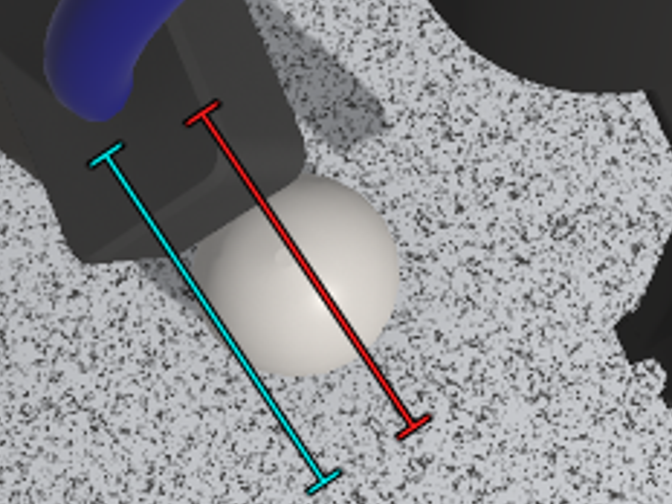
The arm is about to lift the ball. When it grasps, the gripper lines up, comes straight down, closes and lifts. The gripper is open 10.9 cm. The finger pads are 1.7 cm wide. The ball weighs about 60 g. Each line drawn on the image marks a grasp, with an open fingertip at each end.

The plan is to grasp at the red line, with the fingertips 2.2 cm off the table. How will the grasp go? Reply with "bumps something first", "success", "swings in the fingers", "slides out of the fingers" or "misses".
success
